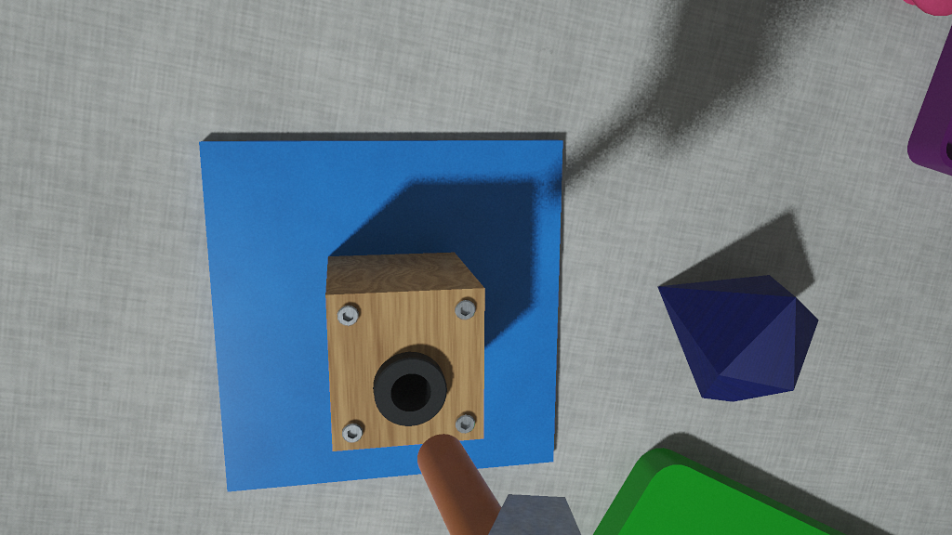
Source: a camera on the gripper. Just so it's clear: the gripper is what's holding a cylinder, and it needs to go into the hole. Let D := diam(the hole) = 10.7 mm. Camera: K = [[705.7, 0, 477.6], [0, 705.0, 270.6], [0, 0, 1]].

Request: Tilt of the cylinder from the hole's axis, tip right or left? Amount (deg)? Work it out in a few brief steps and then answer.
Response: Tip at (440, 455)
20 mm back along its center line: (465, 501)
If it were straight, that would be at (455, 505)
The difference has a component of 10.9 px right
At about 5.45 px/mm, that's 10.9 / 5.45 = 2.0 mm
Its tail end leans asin(2.0 / 20) = 6° that way, so its tip points left
So: 6° left
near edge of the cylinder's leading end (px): (434, 436)
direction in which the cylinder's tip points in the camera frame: [-0.28, -0.18, 0.94]
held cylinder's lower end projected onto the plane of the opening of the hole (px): (419, 387)
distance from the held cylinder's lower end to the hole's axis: 2.7 mm
